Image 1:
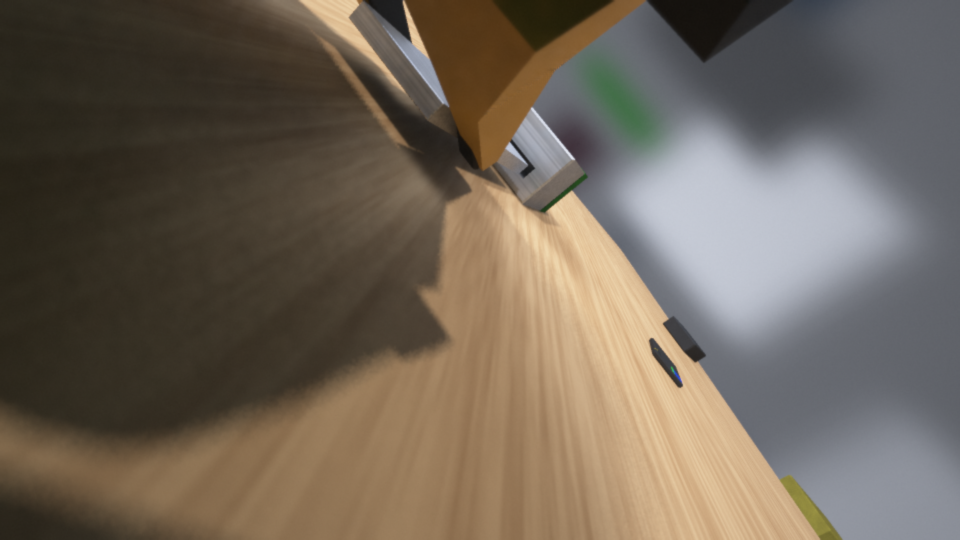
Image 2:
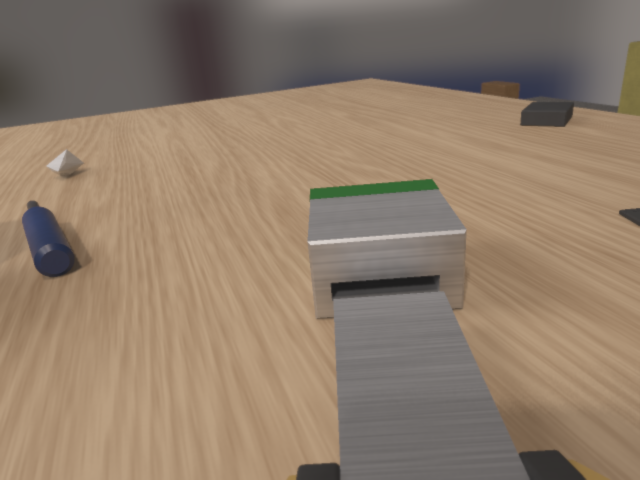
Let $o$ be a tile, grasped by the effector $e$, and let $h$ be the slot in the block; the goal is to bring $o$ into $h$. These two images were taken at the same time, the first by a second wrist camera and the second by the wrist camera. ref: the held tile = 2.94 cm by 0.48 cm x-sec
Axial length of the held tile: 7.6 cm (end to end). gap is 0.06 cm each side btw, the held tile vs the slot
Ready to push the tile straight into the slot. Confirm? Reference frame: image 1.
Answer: Yes. It's lined up and straight, so guide it straight in.
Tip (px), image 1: [498, 139]
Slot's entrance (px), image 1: [504, 142]
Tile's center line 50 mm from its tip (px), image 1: [444, 97]
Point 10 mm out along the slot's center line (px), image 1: [497, 137]
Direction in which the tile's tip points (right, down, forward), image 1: [0.31, -0.04, 0.95]
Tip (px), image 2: [388, 302]
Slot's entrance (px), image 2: [385, 288]
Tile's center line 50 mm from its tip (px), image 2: [425, 456]
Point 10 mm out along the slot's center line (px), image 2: [389, 307]
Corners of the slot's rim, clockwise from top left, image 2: [330, 282], [439, 274], [439, 293], [331, 301]
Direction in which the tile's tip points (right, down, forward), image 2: [0.00, -0.41, 0.91]
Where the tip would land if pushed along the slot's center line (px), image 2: [385, 288]
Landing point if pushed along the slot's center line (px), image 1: [504, 143]
